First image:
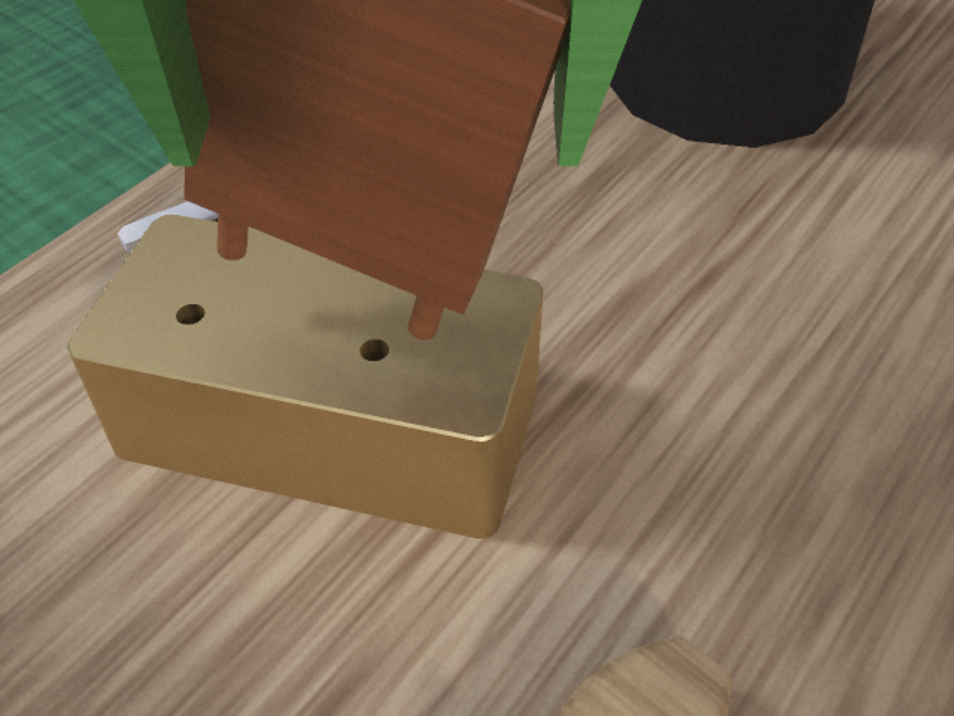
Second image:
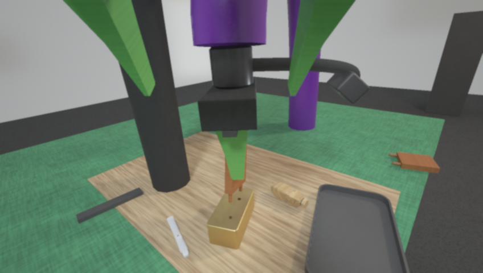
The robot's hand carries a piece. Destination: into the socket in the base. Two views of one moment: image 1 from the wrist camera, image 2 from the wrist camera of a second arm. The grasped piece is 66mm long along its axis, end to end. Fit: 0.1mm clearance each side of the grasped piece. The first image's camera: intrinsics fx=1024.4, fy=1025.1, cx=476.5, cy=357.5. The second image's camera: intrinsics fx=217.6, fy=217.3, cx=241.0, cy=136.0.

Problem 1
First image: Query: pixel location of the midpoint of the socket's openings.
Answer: (280,331)
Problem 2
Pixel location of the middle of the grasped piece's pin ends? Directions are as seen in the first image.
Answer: (326,291)
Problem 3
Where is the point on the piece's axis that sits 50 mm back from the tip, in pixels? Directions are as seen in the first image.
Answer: (371,41)
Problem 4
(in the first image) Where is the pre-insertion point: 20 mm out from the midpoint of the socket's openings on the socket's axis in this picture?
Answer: (262,246)
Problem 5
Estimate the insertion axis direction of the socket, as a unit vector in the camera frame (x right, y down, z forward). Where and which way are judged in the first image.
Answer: [0.00, 0.66, 0.75]
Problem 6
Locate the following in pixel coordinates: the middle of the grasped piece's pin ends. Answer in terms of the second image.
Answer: (235,196)
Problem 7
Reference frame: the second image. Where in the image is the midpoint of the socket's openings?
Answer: (235,207)
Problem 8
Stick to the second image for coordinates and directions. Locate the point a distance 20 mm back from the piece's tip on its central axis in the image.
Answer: (236,181)
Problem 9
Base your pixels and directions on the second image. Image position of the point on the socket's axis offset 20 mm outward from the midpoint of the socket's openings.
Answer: (234,195)
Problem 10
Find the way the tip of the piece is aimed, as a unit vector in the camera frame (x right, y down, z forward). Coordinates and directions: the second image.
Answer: [-0.03, 0.98, 0.18]
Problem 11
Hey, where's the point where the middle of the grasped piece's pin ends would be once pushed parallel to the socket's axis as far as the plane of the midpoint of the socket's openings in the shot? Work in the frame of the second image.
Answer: (236,202)
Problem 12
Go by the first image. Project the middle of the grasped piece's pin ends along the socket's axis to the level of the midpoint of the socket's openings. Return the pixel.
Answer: (333,334)
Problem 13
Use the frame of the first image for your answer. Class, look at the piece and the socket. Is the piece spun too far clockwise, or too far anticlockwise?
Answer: clockwise
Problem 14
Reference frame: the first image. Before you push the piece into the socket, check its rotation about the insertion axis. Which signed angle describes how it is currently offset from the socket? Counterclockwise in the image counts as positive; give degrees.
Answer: -3°
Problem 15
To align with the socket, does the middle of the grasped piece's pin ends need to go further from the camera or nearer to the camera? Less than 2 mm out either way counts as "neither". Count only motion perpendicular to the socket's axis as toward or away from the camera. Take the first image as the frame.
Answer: further
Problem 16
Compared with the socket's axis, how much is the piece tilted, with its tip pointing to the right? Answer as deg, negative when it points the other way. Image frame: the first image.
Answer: -12
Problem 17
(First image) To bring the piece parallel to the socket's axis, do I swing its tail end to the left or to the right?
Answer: left
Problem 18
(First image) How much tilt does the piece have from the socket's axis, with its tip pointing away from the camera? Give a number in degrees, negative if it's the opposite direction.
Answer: 7
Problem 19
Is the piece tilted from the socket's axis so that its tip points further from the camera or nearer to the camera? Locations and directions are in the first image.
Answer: further
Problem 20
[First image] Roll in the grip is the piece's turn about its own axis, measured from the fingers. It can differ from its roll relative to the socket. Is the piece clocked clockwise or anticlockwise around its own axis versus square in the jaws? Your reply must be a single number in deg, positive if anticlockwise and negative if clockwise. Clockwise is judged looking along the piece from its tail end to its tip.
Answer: -18
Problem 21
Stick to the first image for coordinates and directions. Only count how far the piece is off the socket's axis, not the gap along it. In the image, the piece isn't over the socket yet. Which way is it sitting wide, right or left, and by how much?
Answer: Right, 8.8 mm
